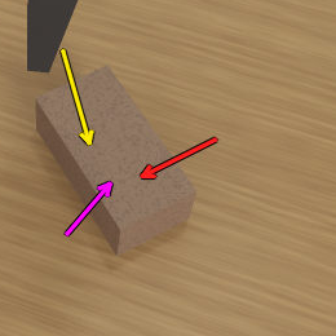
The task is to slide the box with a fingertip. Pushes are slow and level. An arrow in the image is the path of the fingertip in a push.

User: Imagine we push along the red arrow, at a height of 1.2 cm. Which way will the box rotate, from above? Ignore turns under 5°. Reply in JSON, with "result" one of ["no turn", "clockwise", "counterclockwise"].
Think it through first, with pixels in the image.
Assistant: The push goes from (215, 139) to (142, 176).
In the image, it goes mostly left.
The center of mass is at (112, 158).
The push's line passes below the center of mass.
Pushing left, below the center of mass, turns it clockwise.
Answer: {"result": "clockwise"}
